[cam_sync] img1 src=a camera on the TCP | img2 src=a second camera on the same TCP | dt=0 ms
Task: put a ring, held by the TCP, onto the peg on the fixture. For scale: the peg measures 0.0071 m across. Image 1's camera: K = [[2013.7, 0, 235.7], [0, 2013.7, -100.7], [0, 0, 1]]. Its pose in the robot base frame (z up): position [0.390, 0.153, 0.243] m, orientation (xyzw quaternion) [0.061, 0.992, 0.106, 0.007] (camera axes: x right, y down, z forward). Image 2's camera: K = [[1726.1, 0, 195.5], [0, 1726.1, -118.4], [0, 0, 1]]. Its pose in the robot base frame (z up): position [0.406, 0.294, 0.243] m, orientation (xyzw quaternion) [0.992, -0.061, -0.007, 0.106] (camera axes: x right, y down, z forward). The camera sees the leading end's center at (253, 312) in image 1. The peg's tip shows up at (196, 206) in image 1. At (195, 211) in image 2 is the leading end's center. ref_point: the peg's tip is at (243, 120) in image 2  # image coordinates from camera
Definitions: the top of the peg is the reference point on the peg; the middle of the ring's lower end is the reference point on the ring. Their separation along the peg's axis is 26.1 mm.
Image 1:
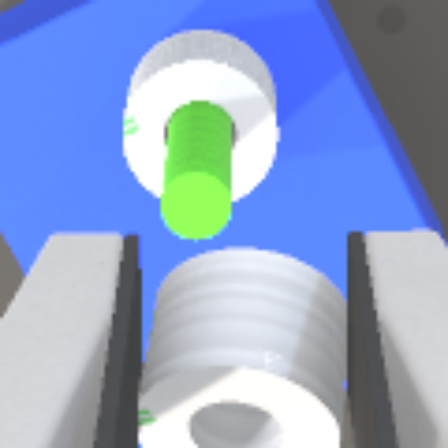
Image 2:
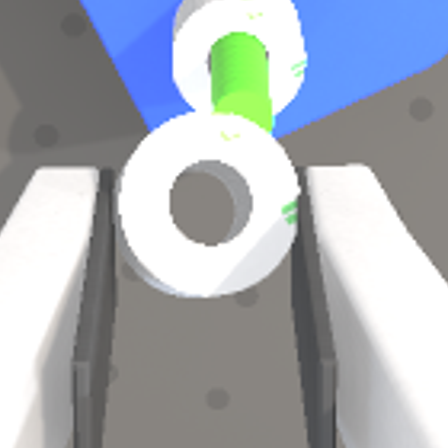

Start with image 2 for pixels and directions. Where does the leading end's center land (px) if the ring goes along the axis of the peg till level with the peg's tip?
(195, 121)
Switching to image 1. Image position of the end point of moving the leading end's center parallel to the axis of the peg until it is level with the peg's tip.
(251, 204)
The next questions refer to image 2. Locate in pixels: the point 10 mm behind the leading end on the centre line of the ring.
(207, 204)
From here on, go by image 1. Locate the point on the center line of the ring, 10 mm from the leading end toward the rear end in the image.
(240, 405)
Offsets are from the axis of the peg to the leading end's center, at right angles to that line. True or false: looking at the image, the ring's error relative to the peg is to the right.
True
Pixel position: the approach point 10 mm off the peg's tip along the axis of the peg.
(194, 244)
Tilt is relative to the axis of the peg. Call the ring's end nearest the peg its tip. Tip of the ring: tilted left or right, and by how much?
Right by 6°
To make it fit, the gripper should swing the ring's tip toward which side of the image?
Left
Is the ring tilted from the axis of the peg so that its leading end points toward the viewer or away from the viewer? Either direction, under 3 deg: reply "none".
toward
